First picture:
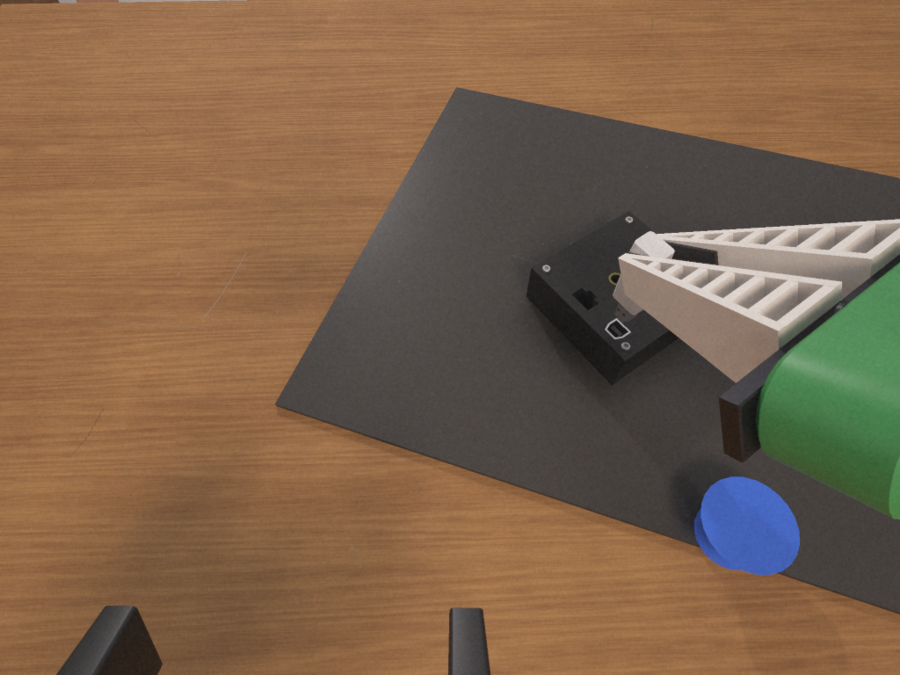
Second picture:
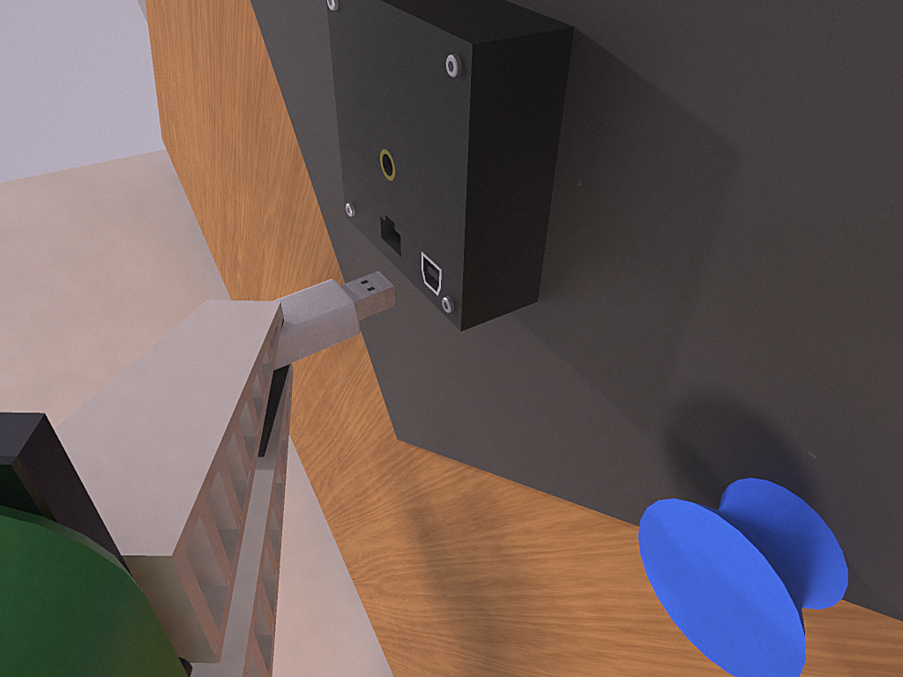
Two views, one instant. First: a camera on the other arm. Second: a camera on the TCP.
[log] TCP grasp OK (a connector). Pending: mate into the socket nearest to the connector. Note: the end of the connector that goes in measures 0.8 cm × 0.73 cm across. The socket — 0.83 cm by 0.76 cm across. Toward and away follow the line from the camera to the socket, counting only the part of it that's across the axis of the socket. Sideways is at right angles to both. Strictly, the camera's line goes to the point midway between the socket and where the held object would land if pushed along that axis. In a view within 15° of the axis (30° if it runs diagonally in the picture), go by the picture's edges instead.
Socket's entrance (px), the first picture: (616, 329)
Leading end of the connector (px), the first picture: (624, 314)
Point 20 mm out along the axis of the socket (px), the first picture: (628, 305)
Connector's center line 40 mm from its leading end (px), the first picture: (647, 261)
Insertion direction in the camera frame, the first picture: [0.00, 0.53, 0.85]
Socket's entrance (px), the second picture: (431, 275)
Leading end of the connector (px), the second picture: (388, 289)
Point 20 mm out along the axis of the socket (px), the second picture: (363, 297)
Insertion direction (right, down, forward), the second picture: [0.84, -0.33, 0.42]
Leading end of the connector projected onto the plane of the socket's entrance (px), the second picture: (431, 274)
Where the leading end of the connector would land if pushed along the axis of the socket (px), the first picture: (616, 329)
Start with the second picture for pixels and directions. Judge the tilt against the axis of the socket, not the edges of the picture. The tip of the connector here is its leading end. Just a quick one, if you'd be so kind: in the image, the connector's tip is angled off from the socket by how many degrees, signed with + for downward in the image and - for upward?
-3°
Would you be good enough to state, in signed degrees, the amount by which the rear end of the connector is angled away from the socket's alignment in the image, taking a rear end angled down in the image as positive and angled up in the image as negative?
+3°
